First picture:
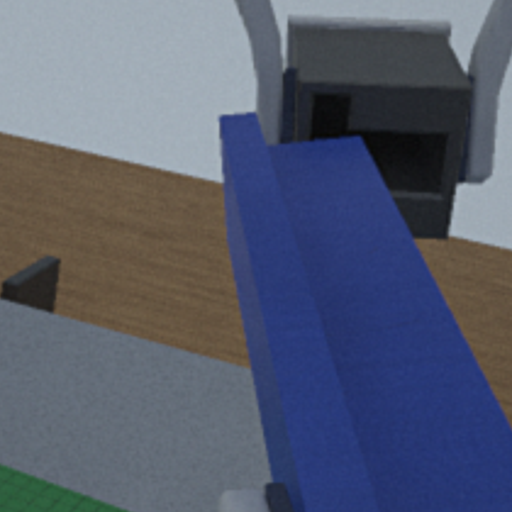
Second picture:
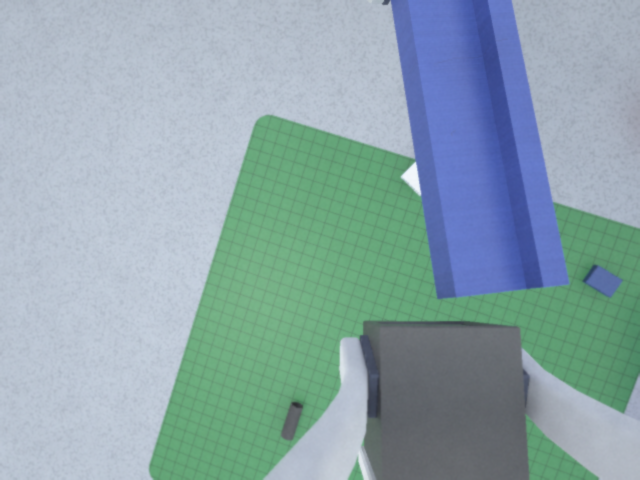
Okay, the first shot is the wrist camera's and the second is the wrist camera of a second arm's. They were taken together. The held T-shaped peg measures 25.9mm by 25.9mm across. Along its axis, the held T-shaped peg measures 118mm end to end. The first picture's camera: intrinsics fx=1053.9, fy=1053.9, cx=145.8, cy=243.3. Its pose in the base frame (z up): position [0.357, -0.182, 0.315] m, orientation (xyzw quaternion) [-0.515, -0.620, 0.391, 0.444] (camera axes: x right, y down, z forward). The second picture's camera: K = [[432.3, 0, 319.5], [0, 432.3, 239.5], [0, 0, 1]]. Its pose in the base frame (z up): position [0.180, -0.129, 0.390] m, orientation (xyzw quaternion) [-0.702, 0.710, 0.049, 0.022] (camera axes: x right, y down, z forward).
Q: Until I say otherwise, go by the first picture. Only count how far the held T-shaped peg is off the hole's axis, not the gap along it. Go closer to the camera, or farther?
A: Farther.

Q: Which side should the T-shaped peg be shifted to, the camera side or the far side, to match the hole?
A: The far side, 4.2 mm.

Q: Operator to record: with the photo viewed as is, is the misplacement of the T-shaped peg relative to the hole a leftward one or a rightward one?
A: Leftward

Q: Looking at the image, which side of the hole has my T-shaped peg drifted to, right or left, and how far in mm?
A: Left, 16.0 mm

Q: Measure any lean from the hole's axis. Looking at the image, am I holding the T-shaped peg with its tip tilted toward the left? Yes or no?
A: Yes

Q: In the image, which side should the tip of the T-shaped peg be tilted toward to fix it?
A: Right

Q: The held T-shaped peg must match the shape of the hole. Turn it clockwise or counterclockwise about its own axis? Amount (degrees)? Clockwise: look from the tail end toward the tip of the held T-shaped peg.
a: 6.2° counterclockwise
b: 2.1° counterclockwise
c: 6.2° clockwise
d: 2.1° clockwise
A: c

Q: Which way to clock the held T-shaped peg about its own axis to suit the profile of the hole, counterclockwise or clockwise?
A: clockwise

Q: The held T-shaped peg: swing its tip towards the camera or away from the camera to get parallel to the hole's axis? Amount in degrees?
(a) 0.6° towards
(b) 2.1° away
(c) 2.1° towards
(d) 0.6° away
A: b

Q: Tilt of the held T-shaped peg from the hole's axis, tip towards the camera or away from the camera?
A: towards

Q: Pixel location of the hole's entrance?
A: [375, 163]

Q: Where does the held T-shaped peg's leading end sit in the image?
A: [291, 172]

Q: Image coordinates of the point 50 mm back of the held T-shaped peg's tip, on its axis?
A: [339, 313]

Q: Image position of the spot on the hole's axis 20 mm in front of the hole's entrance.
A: [386, 207]

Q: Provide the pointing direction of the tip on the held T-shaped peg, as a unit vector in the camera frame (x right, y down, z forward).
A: [-0.02, -0.47, 0.88]

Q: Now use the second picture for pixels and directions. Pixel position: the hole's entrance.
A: [430, 323]

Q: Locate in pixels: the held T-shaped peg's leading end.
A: [492, 292]

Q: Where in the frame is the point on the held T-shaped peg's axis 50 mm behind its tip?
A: [461, 116]

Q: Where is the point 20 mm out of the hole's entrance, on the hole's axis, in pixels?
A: [428, 247]

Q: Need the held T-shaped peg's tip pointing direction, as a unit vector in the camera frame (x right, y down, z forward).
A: [0.11, 0.98, -0.15]

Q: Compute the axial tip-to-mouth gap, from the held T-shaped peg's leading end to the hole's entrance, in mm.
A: 8.0 mm

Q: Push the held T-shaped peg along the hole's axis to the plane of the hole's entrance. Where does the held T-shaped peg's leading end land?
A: [493, 323]

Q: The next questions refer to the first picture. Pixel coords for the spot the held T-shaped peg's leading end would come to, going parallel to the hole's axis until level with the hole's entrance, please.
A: [290, 156]

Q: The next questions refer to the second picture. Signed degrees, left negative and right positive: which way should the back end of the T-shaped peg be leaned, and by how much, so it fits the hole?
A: +6.7°

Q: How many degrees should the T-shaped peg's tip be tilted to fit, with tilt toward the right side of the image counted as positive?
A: -6.7°
